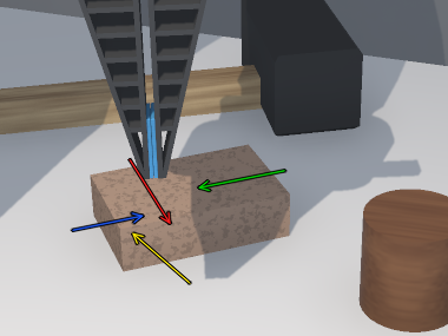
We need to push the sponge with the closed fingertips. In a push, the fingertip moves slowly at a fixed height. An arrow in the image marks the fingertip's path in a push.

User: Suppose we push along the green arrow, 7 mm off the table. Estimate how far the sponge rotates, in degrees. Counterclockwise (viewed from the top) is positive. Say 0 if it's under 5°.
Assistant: 21
